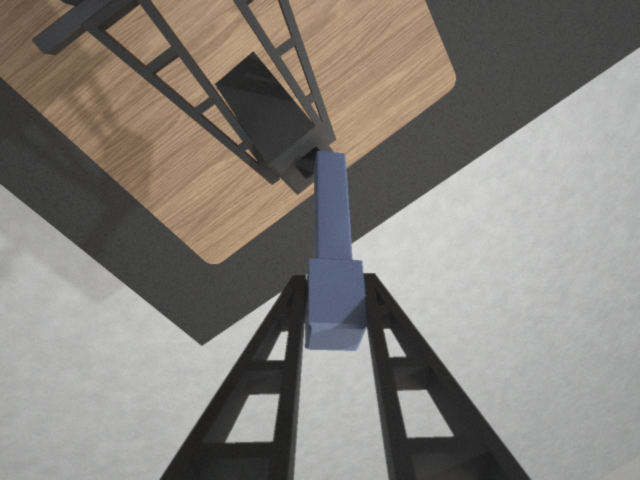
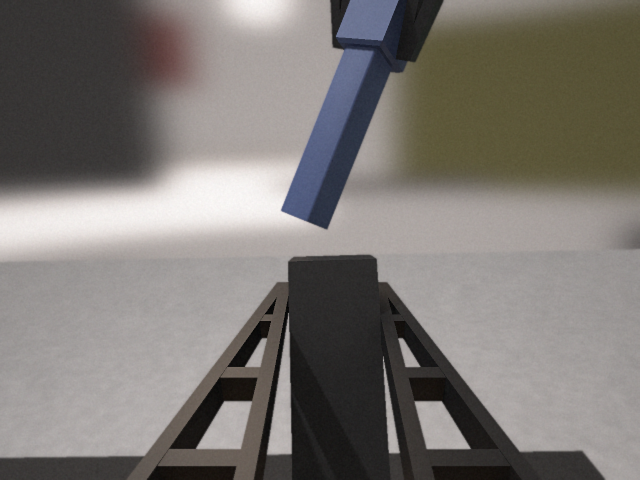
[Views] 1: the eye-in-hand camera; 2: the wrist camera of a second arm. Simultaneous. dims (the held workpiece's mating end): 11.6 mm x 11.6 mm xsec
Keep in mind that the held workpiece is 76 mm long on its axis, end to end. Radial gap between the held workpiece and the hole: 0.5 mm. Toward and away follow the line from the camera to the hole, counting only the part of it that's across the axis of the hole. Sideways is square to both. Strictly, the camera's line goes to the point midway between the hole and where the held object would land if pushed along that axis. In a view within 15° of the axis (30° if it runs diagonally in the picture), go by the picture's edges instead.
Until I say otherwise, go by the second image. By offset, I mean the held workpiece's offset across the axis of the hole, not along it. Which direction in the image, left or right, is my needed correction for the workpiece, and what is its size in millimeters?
Right, 5.8 mm
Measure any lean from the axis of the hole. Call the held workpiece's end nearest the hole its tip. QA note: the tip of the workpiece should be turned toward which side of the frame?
Right
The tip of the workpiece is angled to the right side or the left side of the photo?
It is angled to the left side.
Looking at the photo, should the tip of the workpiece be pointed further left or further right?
It should be pointed further right.
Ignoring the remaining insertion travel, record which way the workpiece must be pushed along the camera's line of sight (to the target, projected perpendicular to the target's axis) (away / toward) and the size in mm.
Away, 6.3 mm
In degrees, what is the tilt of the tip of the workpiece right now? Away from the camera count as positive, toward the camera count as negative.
+14°
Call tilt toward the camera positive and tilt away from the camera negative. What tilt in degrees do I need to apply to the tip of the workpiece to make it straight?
+14°
